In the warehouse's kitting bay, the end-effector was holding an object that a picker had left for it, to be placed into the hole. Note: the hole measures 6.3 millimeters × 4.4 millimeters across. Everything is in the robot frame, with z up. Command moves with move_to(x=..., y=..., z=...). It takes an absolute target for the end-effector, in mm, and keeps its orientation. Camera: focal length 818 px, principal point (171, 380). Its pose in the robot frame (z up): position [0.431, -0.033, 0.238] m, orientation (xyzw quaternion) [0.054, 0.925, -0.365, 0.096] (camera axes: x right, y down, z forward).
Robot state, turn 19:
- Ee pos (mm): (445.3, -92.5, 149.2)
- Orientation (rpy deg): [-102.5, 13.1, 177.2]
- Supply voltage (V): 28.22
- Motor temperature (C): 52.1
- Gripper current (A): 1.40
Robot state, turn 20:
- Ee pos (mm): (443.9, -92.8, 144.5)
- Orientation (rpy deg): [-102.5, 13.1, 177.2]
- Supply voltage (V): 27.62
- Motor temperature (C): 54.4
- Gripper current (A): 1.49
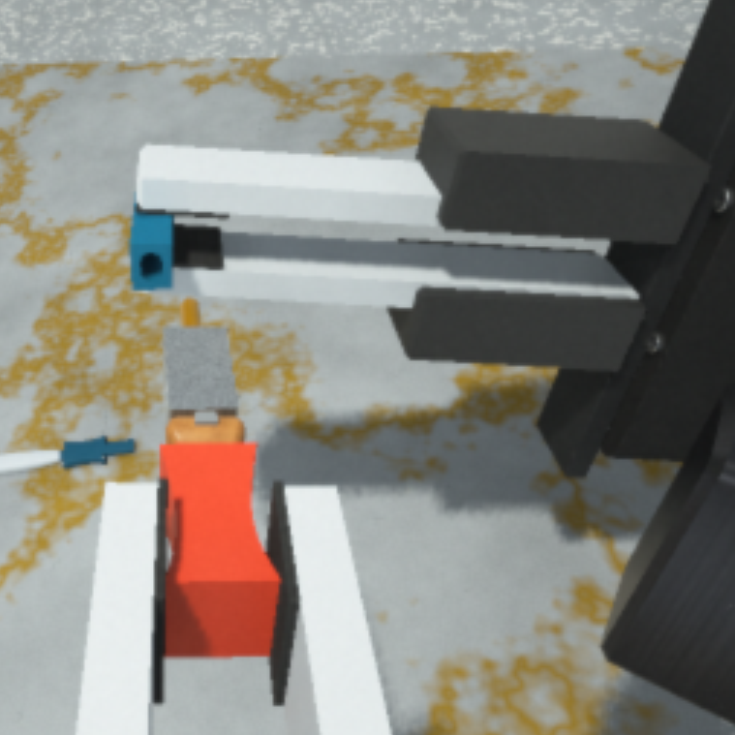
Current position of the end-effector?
(443.9, -92.8, 144.5)

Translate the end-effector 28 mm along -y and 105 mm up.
move_to(x=443.9, y=-120.8, z=249.5)

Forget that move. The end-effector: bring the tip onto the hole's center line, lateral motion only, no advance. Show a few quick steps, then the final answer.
Now at (443.9, -92.8, 144.5)
Move by (6.2, -1.4, 6.8)
x: 443.9 + 6.2 = 450.1
y: -92.8 - 1.4 = -94.2
z: 144.5 + 6.8 = 151.3
Answer: move_to(x=450.1, y=-94.2, z=151.3)

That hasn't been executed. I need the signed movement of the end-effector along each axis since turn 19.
(-1.4, -0.3, -4.7)
